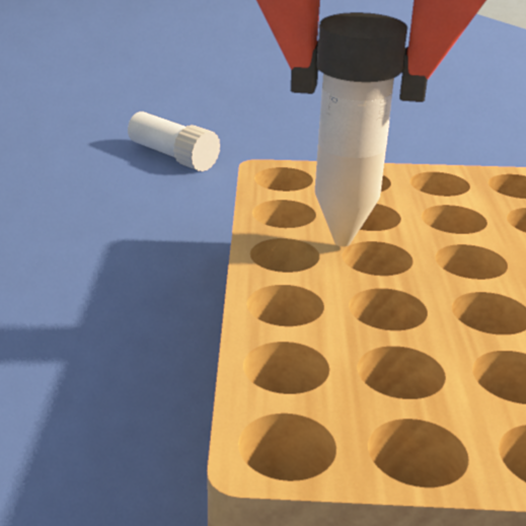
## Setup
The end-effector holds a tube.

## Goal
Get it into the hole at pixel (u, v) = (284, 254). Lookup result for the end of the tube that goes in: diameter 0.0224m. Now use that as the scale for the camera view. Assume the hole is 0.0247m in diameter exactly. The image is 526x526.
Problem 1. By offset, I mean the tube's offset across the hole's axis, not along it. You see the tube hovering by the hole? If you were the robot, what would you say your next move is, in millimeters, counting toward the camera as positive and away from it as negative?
+7.8 mm

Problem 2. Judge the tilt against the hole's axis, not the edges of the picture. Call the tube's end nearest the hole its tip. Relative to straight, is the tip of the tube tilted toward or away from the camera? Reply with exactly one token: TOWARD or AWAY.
AWAY

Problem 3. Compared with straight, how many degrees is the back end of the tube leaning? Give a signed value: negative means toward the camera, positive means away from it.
-3°

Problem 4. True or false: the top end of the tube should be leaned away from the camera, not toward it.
True

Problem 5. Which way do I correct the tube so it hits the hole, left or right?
left

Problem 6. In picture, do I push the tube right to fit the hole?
No

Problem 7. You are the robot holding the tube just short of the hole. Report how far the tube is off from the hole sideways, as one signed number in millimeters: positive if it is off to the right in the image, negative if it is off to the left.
+20.0 mm
